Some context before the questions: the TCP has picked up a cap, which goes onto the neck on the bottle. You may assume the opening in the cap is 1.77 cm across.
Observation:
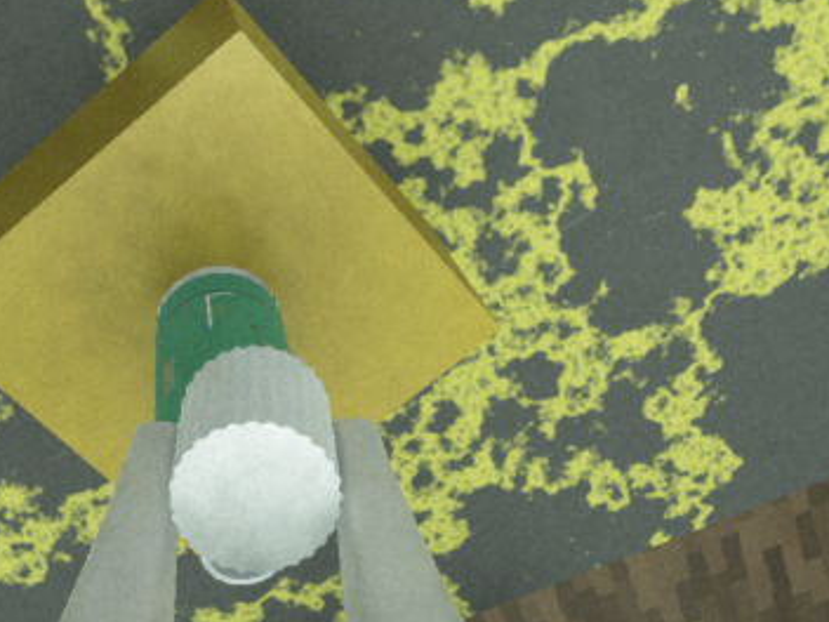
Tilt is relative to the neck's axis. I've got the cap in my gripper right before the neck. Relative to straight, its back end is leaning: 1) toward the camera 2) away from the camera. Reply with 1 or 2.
1

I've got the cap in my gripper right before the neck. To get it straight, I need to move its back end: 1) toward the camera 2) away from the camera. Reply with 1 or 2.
2

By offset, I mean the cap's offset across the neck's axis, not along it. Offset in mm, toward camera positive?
42.8 mm

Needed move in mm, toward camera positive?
-42.8 mm

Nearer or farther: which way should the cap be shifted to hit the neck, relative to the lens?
Farther

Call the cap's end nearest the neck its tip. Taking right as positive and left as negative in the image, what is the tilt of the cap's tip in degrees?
5°
